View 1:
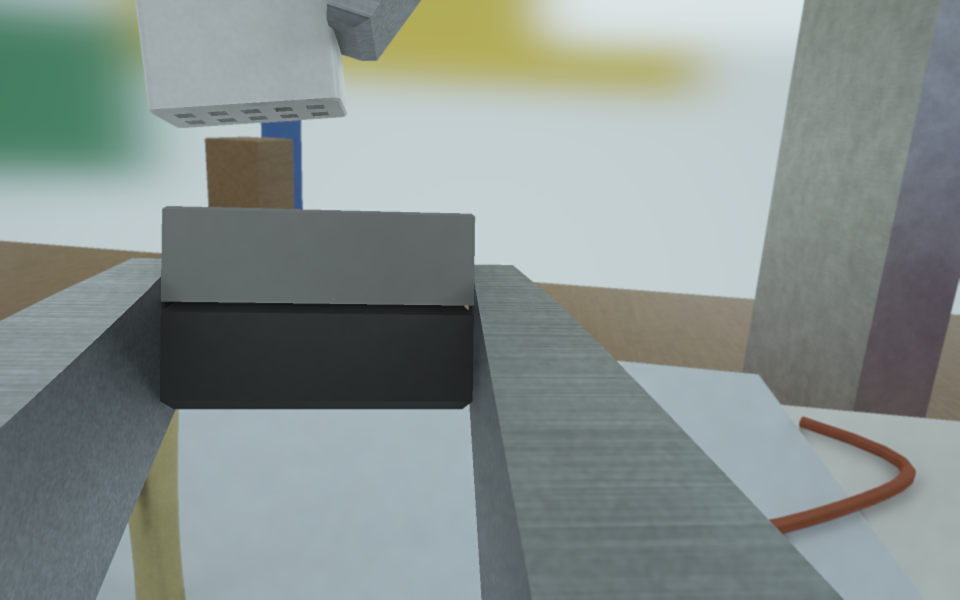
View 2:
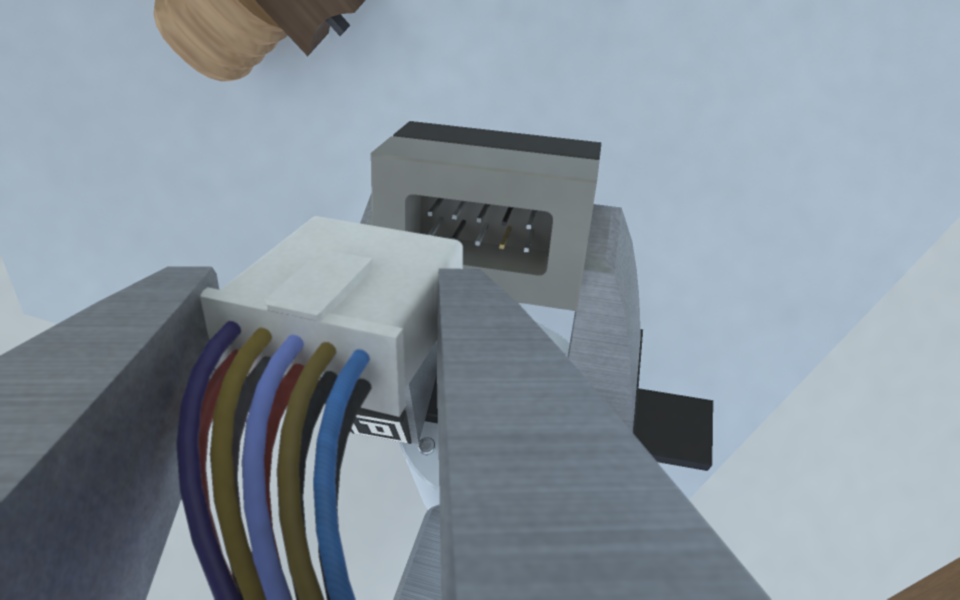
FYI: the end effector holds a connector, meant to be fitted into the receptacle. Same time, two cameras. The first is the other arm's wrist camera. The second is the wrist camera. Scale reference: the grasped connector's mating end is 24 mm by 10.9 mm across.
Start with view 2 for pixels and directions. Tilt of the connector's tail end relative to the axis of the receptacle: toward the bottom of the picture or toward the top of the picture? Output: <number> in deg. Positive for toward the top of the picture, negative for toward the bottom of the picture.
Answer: -3
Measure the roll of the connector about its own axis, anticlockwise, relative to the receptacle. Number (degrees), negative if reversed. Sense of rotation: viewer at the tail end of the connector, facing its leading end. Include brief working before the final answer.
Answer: Across its leading end, its midline runs from [315, 246] to [462, 273]
Matched to the receptacle, that would run from [315, 245] to [462, 275]
So it's rolled about 1° anticlockwise
=> 1
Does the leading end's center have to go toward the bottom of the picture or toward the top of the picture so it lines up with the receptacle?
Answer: Down
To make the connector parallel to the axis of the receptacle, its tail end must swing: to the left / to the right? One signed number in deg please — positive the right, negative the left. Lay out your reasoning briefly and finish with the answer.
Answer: Leading end at [386, 259]
20 mm back along its center line: [320, 331]
If it were straight, that would be at [336, 327]
The difference has a component of 17.1 px to the left
At about 7.62 px/mm, that's 17.1 / 7.62 = 2.2 mm
Its tail end leans asin(2.2 / 20) = 6° that way, so its leading end points to the right
=> 6
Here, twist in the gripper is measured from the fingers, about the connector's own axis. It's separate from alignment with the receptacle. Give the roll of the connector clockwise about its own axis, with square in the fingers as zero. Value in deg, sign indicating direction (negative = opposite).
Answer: -1
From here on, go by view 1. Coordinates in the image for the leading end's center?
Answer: [254, 114]
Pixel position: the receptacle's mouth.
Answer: [335, 220]
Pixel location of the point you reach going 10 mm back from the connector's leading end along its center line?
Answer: [246, 39]
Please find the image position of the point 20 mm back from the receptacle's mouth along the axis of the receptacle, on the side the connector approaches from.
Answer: [337, 73]
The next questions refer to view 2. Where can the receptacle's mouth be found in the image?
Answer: [476, 235]
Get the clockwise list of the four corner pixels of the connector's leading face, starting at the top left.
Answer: [311, 214], [463, 240], [462, 305], [318, 277]
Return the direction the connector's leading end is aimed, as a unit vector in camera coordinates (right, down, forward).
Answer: [0.30, -0.50, 0.81]
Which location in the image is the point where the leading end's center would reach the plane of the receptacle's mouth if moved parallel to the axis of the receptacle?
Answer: [412, 225]
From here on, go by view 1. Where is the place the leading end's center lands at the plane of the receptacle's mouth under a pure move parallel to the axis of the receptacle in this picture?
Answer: [253, 218]
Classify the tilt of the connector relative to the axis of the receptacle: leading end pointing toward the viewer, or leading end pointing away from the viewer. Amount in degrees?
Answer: 2 degrees away
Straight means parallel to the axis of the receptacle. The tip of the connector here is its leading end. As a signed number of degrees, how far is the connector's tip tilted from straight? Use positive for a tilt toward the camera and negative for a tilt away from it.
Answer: -2°
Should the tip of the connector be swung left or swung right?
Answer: It should be swung left.
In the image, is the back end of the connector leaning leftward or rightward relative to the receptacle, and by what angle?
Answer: Leftward, 7°
